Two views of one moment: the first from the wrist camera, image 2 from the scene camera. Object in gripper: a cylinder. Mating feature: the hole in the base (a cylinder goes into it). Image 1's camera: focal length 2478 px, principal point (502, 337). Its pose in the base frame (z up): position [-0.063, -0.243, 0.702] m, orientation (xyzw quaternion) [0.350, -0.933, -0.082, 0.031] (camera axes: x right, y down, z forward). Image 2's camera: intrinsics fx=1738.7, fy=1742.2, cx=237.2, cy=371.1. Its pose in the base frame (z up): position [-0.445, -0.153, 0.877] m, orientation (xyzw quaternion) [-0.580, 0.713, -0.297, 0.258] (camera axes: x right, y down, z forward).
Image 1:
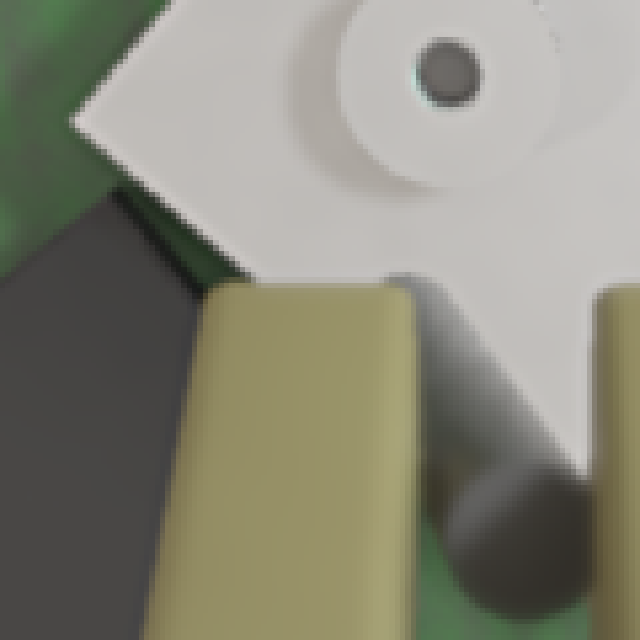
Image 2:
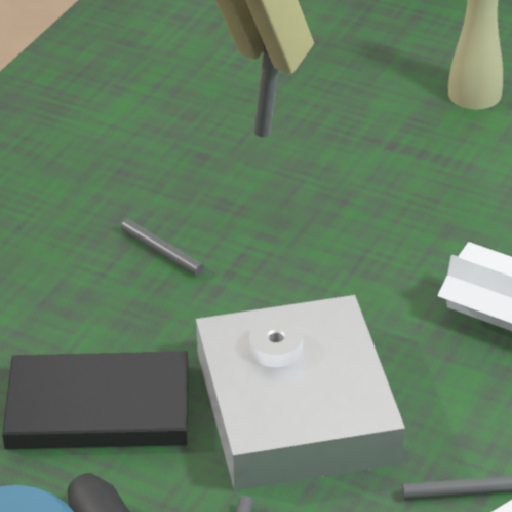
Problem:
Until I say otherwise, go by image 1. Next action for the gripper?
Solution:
Swing the cylinder's rear end 8° left, pivoting on its tip. Move the cylinder 5 mm up in the image. Then slide it straight in.
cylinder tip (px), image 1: (406, 327)
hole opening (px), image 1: (449, 75)
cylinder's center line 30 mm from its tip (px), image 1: (502, 495)
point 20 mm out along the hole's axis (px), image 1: (442, 98)
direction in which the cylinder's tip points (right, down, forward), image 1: [-0.13, -0.17, 0.98]
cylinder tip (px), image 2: (262, 131)
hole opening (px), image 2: (275, 336)
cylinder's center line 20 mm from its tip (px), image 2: (269, 72)
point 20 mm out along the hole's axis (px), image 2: (275, 286)
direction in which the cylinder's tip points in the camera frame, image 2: [-0.08, 0.67, 0.74]
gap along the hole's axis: 78 mm
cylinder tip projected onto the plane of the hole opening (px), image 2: (265, 345)
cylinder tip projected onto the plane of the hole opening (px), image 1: (447, 142)
